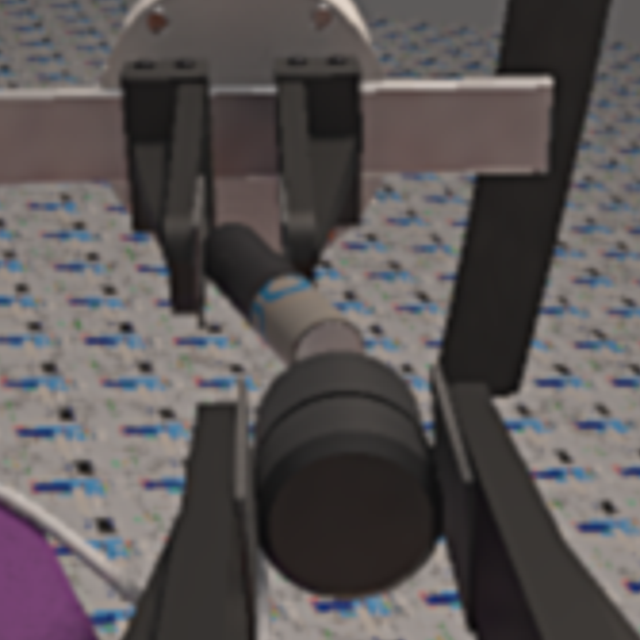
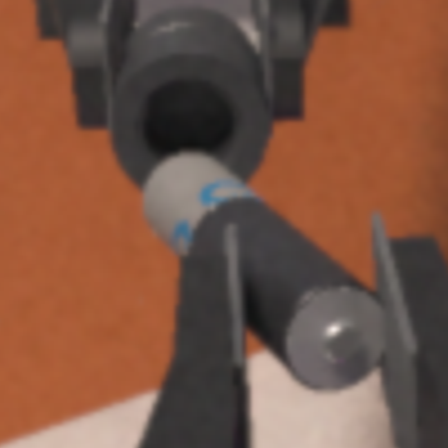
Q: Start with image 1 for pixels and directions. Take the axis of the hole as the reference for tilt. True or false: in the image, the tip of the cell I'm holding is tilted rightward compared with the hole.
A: True

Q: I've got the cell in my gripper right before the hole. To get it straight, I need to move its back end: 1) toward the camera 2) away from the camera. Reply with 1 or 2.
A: 2
